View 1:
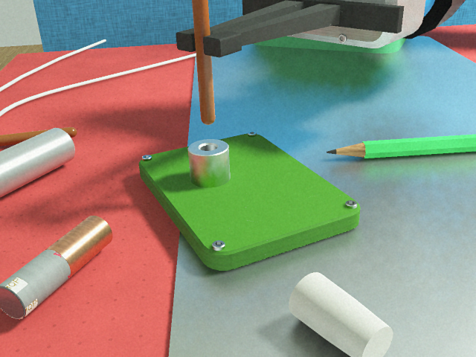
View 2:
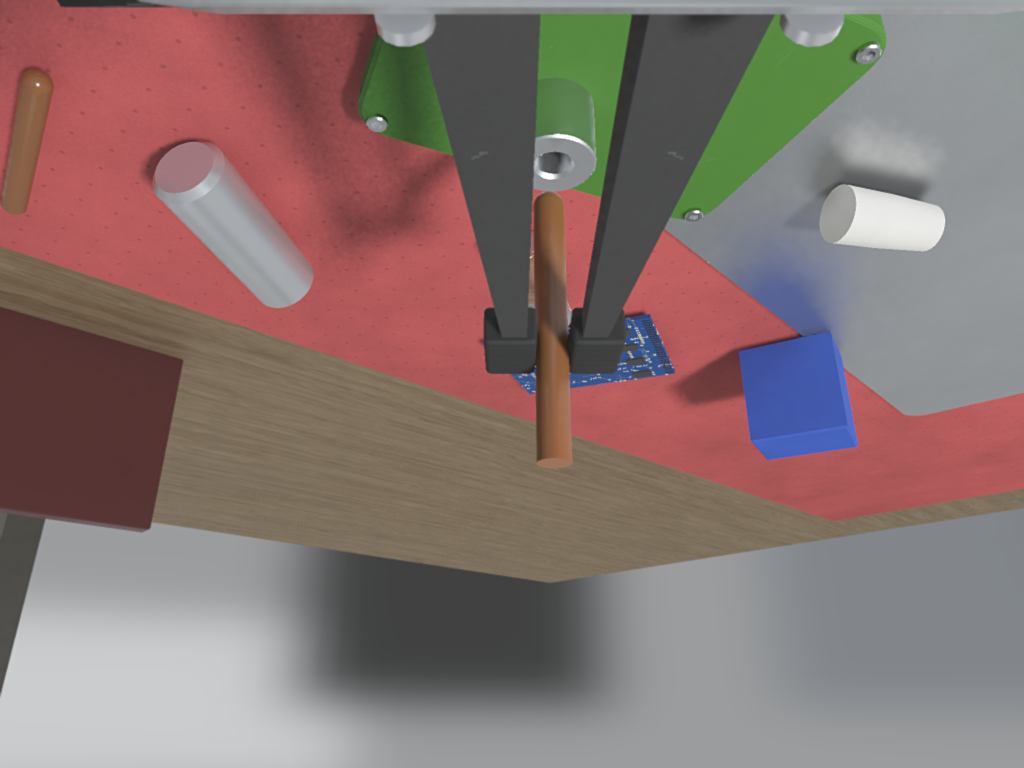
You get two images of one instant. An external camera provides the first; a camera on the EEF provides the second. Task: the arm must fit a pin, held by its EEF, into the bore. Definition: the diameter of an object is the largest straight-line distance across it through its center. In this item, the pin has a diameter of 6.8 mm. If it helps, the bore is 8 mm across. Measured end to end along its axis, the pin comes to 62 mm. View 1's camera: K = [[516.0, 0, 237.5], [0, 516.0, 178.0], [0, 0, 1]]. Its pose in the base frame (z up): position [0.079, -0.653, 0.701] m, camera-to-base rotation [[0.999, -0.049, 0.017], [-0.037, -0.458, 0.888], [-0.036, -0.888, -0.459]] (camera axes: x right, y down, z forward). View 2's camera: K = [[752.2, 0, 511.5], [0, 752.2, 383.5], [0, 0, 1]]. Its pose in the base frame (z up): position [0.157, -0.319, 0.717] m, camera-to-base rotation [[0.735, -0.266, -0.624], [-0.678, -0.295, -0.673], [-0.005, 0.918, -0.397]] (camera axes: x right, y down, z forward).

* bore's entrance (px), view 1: (208, 146)
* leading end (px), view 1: (208, 124)
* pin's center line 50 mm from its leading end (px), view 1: (200, 15)
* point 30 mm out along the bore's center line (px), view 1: (204, 85)
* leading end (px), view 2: (548, 194)
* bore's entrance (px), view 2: (553, 165)
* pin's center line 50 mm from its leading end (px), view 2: (553, 404)
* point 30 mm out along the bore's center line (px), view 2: (556, 277)
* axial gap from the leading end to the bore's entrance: 10.2 mm
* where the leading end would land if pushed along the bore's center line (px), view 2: (547, 157)
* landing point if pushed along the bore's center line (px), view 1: (209, 144)

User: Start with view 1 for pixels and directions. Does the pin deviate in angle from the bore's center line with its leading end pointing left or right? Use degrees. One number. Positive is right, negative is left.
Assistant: 0

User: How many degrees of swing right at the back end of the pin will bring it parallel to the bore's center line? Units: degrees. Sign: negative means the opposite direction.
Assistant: 0

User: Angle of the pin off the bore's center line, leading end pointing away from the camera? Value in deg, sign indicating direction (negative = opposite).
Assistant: 0

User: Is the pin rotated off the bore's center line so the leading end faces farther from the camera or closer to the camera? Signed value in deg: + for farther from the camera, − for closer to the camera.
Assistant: 0

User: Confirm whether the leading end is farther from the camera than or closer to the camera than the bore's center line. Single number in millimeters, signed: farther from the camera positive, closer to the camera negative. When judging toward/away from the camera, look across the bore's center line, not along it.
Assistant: 3.0
